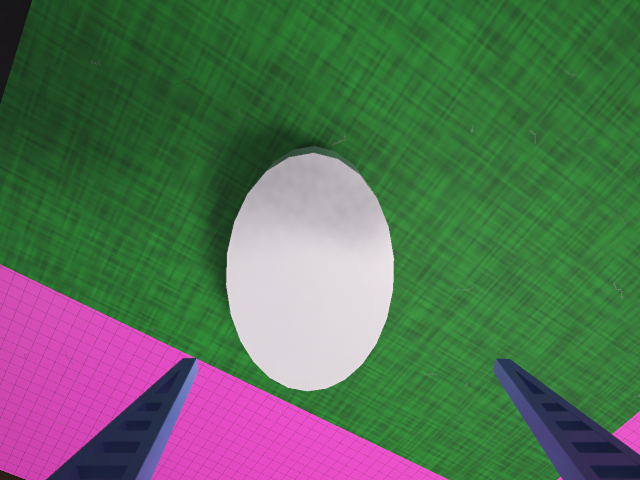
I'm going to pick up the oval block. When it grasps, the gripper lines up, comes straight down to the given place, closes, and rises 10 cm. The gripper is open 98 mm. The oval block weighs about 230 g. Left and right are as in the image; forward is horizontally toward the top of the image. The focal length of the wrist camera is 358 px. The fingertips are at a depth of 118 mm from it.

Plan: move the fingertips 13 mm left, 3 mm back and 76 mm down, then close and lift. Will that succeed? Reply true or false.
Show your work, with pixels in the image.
Open fingertips: [218, 272] and [402, 273]
Their height above the table: 17 mm
Way in: clear.
The fingers overlap it by 14 mm from their tips.
Width at the pads: 82 mm
Once gripped, the pads press on it head-on.
Weight: about 230 g
Center of mass: [310, 273], 4 mm horizontally from the middle of where it's gripped
The pads can hold that.
Answer: true

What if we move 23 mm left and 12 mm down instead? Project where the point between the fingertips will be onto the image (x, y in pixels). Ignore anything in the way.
[281, 342]

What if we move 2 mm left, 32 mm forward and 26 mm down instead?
[337, 245]

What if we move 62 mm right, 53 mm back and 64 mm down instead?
[447, 364]

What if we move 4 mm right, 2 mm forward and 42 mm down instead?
[348, 296]
